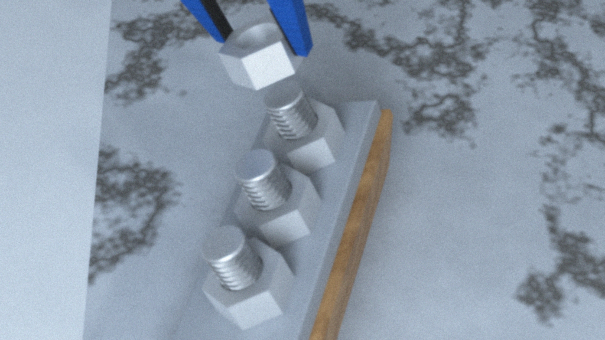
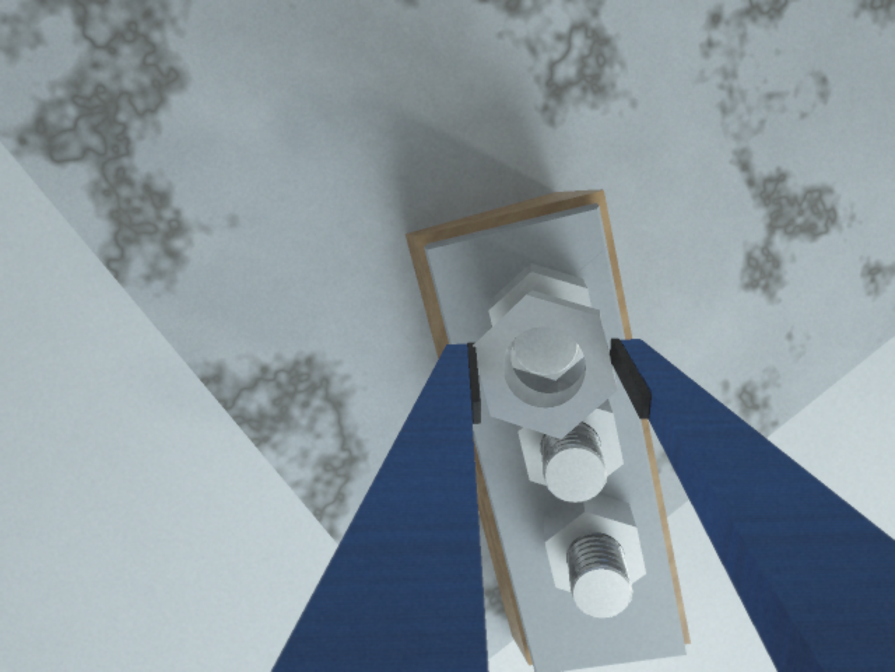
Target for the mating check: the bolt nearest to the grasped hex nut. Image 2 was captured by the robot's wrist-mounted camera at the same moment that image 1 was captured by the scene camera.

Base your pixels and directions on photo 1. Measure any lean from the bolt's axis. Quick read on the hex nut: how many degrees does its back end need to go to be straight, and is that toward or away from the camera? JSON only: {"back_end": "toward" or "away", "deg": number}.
{"back_end": "toward", "deg": 10}
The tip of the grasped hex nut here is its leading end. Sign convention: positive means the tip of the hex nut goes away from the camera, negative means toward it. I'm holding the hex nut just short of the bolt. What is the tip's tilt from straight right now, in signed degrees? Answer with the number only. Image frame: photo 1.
-10
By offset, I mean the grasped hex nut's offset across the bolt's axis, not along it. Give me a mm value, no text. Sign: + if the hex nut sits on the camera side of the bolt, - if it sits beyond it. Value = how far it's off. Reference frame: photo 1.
-0.7
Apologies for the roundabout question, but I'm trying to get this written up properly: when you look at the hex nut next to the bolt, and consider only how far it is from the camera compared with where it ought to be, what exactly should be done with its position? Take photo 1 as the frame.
Move it closer to the camera
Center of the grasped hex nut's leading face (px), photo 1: (270,67)
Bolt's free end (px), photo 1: (282,94)
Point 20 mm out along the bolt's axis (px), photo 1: (261,54)
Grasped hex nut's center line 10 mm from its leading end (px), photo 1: (259,44)
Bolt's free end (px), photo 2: (545,344)
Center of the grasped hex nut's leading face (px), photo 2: (548,356)
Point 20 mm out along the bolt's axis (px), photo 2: (549,371)
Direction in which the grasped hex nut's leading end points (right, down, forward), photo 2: [0.21, -0.13, 0.97]
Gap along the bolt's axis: 12.9 mm
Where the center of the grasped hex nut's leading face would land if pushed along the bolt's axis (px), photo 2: (546,340)
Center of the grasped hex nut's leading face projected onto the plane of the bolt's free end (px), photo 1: (283,92)
